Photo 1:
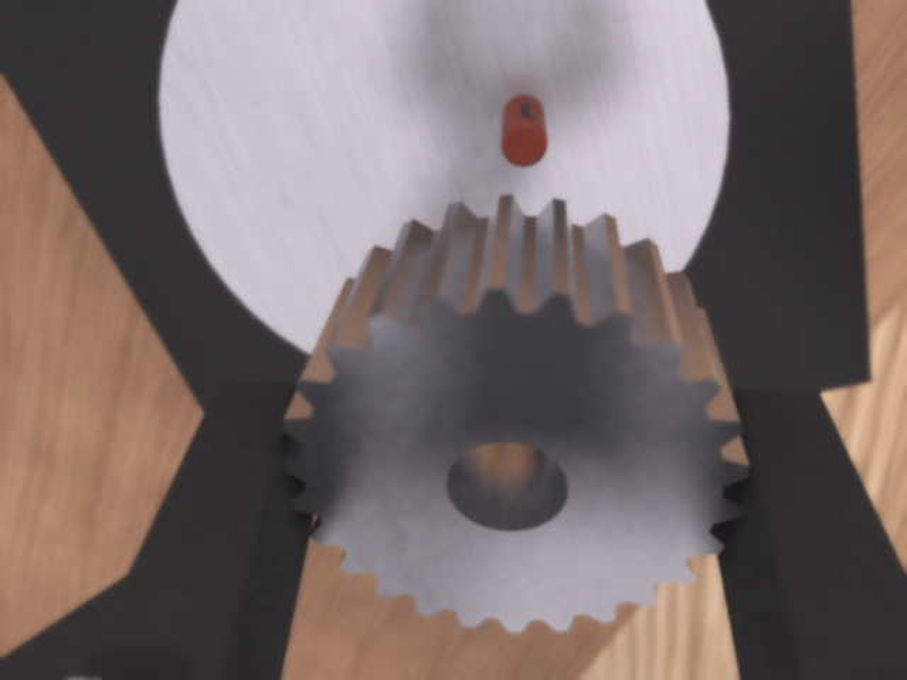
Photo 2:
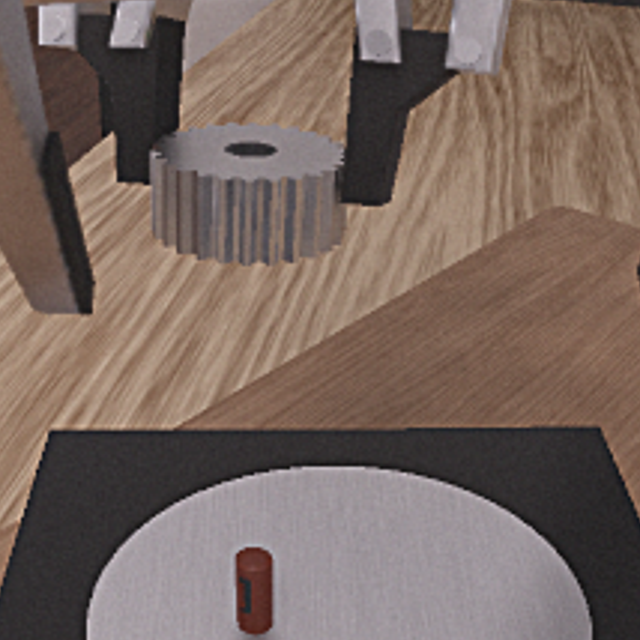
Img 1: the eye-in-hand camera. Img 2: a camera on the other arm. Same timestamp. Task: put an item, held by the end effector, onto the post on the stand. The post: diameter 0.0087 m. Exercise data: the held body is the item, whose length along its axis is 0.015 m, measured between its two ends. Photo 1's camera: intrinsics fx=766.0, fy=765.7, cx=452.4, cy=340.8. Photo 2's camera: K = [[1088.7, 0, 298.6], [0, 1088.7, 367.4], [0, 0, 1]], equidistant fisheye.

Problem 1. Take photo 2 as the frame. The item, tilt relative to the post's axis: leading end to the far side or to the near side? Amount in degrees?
1° to the near side

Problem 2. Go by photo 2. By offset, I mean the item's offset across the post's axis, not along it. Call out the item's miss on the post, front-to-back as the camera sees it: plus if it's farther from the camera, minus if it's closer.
-3.8 mm

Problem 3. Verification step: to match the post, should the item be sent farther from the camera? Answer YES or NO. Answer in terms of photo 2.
YES
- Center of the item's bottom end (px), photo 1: x=514, y=373
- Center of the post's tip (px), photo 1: x=524, y=146
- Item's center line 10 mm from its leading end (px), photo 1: x=509, y=444
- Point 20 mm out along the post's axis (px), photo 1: x=525, y=183
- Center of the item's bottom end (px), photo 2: x=248, y=228
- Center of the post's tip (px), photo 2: x=253, y=556
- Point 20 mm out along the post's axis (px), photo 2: x=251, y=484
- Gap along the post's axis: 80.5 mm
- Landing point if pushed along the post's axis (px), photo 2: x=256, y=567
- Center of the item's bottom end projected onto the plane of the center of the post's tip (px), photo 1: x=514, y=127

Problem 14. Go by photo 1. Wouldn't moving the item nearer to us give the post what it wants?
No

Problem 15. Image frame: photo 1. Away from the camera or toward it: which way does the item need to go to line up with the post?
away
